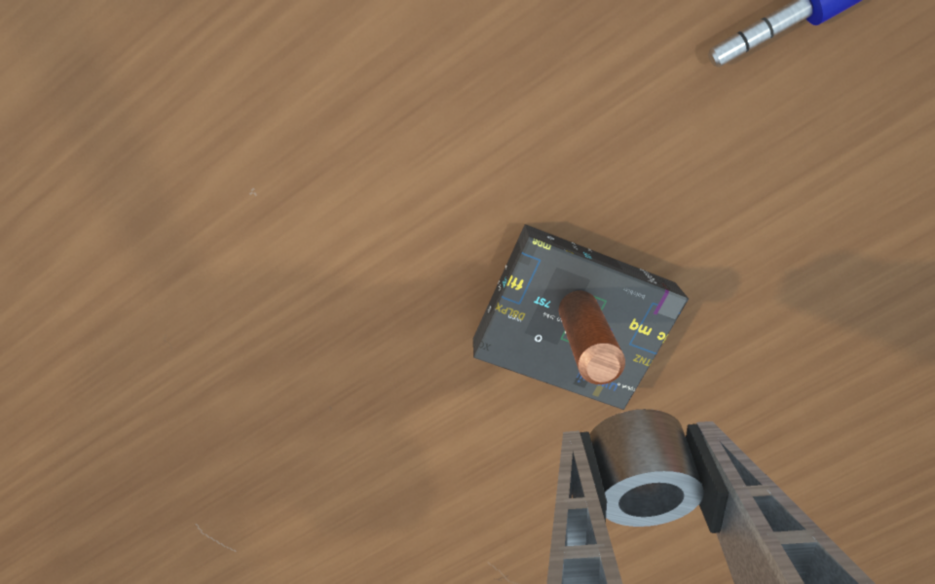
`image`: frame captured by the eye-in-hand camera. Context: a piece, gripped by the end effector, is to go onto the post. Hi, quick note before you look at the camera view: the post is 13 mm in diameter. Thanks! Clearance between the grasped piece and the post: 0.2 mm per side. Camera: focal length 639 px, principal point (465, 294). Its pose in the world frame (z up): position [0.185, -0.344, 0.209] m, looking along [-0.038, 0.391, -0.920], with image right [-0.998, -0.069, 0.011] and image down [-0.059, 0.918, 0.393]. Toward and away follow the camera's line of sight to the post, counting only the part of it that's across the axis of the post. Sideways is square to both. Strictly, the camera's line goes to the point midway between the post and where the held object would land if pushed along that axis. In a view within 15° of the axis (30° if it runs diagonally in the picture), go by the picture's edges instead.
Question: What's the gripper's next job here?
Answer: Swing the piece's back end 7° right and 17° toward the camera, pivoting on its leading end. Shift the piece 1.0 mm away from the camera. Then guide it straight on.

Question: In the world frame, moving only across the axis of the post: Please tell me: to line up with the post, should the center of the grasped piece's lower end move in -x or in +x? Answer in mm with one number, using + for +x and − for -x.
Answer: -0.2

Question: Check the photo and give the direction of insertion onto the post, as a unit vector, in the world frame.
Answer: [0.00, 0.00, -1.00]

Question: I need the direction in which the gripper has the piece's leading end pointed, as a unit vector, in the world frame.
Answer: [0.04, -0.32, -0.95]
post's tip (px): (603, 367)
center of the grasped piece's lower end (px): (634, 437)
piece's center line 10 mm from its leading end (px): (644, 477)
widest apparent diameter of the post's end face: 33 px
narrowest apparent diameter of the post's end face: 28 px
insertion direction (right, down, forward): [-0.01, -0.39, 0.92]
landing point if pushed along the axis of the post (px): (603, 364)
